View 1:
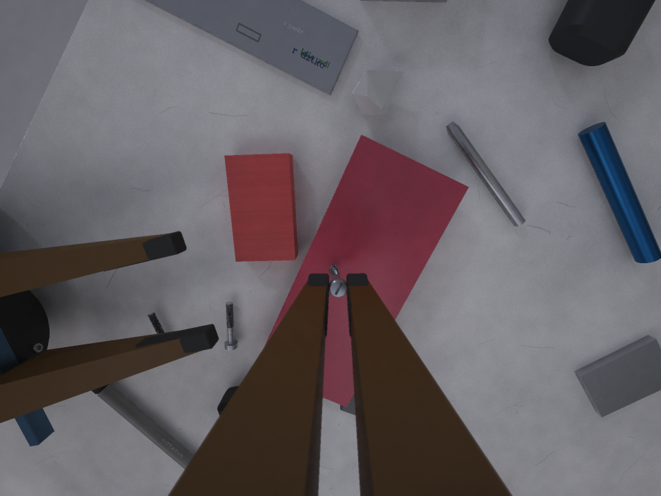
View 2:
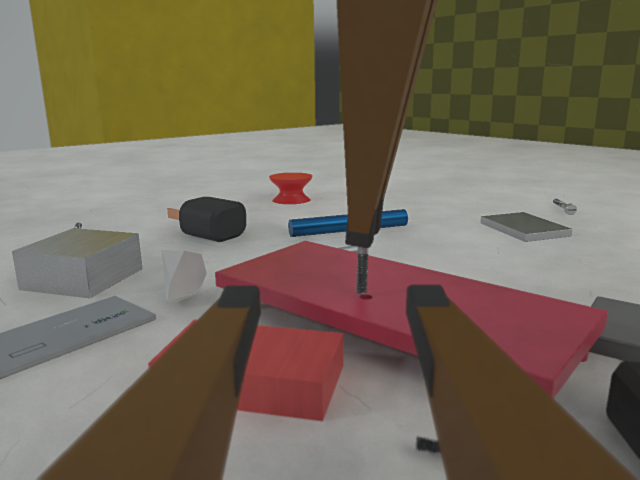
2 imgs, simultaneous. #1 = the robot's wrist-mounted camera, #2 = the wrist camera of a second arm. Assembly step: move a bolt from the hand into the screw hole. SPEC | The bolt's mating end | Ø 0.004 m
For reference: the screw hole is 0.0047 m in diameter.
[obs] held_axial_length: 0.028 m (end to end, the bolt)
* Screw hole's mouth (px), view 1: (333, 270)
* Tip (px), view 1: (333, 268)
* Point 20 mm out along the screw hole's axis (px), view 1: (333, 284)
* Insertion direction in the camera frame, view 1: [0.02, -0.23, 0.97]
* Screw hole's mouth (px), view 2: (366, 297)
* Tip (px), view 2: (361, 292)
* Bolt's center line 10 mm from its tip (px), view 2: (362, 265)
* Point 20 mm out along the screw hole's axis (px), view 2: (366, 243)
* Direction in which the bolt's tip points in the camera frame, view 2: [-0.02, 0.98, 0.21]
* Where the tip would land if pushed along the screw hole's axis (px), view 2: (361, 296)
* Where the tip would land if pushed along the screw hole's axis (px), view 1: (333, 267)
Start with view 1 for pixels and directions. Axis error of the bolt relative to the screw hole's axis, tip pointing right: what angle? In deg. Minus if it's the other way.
-5
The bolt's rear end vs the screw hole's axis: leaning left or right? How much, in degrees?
5 degrees right
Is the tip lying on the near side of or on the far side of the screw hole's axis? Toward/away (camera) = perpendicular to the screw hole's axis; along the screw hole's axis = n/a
Near side
